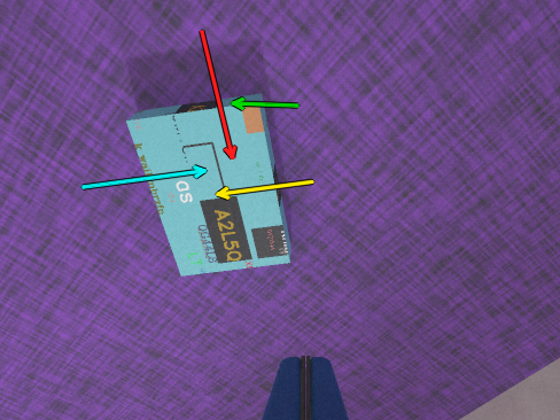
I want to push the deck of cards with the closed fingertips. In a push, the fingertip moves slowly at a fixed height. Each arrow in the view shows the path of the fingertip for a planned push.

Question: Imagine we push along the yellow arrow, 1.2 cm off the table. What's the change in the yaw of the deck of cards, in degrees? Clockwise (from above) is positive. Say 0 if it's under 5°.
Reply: 0
